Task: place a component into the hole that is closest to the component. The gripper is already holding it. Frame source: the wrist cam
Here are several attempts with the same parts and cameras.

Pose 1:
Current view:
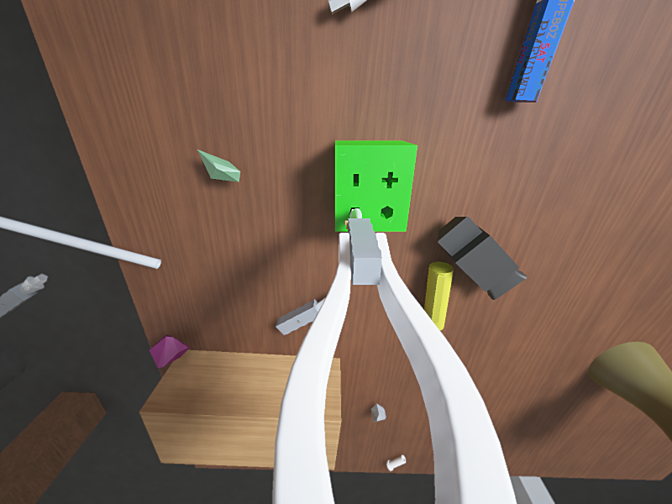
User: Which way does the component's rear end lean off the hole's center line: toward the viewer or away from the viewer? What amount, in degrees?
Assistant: 0 degrees
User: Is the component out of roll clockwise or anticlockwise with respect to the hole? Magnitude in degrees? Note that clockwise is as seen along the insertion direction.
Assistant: 0 degrees
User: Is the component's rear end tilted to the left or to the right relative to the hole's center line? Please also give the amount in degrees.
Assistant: 0 degrees
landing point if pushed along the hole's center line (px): (355, 212)
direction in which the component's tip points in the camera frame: [0.00, -0.45, 0.89]

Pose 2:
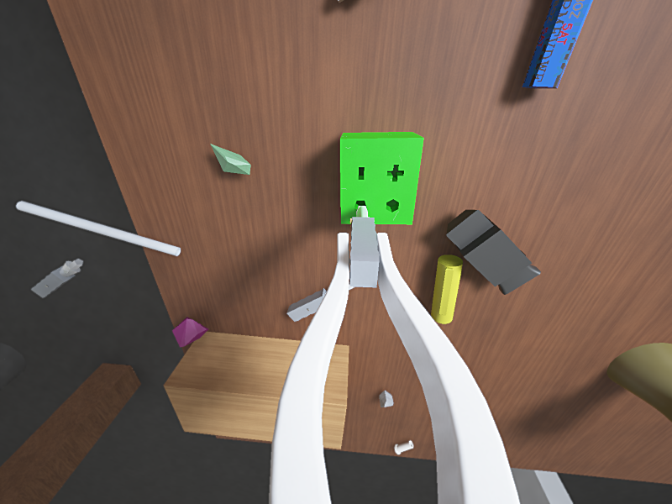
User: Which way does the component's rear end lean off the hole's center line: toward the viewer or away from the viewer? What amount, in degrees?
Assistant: 0 degrees
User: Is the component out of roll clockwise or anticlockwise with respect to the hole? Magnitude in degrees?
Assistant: clockwise, 1 degree
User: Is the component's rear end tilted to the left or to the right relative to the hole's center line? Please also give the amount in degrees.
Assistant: 0 degrees
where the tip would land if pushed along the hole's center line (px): (361, 207)
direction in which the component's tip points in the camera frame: [0.07, -0.50, 0.87]

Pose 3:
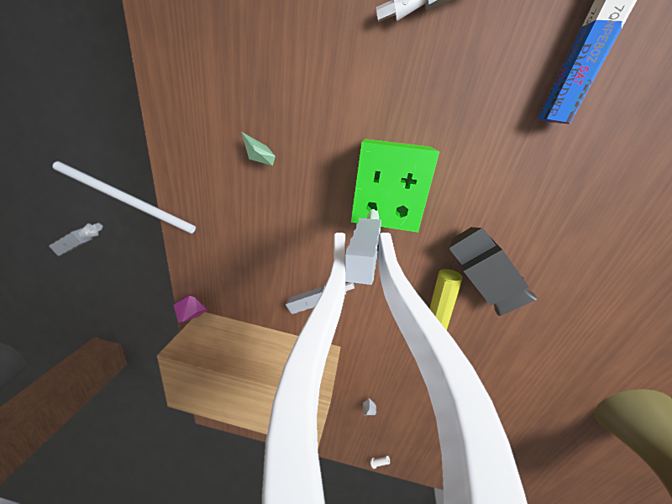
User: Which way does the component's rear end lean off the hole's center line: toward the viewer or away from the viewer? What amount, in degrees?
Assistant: 0 degrees
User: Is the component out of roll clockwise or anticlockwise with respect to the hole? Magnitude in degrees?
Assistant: anticlockwise, 6 degrees
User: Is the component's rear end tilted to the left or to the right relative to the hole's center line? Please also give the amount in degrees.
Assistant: left, 3 degrees
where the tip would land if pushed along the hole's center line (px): (374, 208)
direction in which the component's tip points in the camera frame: [0.21, -0.43, 0.88]
